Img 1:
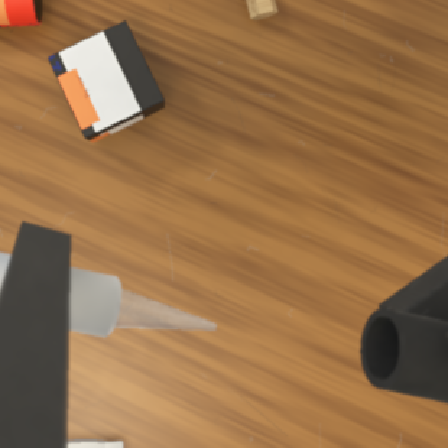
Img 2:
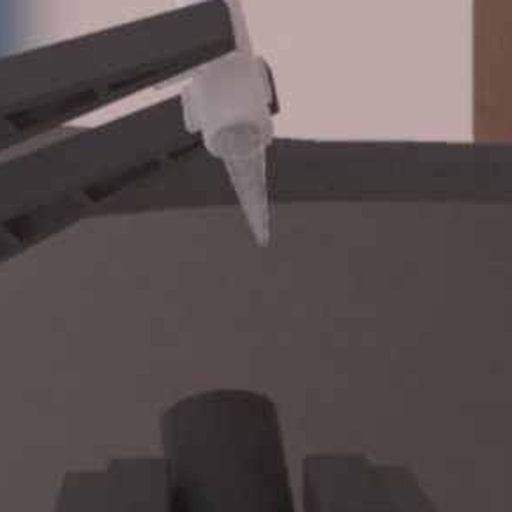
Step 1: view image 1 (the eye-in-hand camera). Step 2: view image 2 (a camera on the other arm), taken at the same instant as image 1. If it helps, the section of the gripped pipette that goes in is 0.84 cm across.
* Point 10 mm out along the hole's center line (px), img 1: [338, 337]
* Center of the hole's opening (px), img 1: [381, 347]
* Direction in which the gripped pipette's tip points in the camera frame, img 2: [0.12, 0.70, -0.70]
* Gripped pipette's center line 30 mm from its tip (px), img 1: [85, 301]
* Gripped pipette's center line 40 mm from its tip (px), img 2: [225, 76]
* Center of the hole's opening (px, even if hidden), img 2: [218, 418]
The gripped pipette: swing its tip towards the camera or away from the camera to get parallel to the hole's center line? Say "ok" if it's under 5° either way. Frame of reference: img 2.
ok
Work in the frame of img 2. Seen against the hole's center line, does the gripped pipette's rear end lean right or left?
Left
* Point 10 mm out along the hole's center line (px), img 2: [210, 354]
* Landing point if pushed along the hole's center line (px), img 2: [299, 429]
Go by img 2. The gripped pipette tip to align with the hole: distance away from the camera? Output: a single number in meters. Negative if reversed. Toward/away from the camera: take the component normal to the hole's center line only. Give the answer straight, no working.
-0.007
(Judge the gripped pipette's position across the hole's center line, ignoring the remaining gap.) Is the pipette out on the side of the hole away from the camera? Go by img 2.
Yes
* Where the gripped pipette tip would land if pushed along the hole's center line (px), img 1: [348, 356]
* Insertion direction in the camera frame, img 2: [0.09, 0.71, -0.69]
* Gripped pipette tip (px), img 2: [263, 243]
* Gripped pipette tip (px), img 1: [215, 327]
